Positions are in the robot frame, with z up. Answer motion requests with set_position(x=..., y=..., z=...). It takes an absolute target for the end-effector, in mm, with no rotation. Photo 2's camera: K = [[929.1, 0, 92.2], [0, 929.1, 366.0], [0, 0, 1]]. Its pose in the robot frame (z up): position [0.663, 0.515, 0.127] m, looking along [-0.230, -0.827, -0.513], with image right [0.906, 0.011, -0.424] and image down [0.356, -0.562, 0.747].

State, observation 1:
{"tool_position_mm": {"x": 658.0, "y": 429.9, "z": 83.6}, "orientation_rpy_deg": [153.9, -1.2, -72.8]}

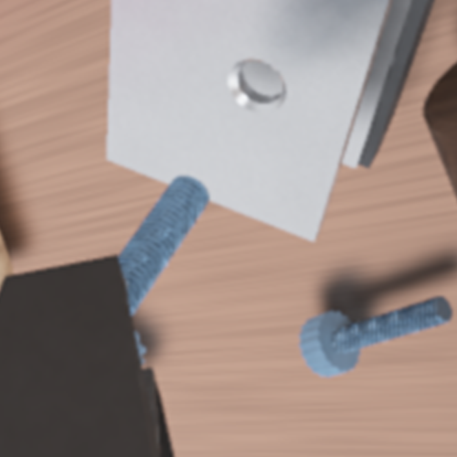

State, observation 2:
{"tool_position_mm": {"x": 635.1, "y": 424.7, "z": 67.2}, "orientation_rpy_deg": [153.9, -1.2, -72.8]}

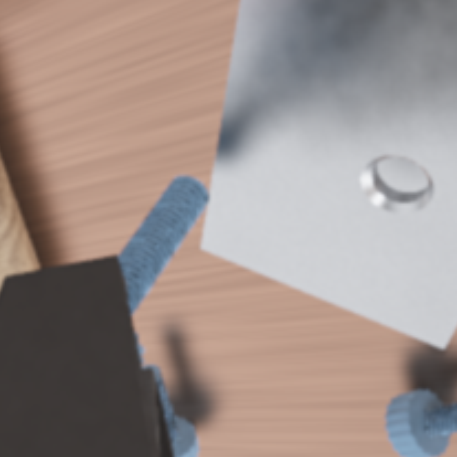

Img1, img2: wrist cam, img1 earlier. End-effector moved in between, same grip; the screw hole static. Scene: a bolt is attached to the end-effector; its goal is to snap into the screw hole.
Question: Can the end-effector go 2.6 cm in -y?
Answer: set_position(x=635.1, y=398.7, z=67.2)
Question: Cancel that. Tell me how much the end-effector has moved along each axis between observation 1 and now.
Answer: {"x": -22.9, "y": -5.2, "z": -16.4}
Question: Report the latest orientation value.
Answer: [153.9, -1.2, -72.8]
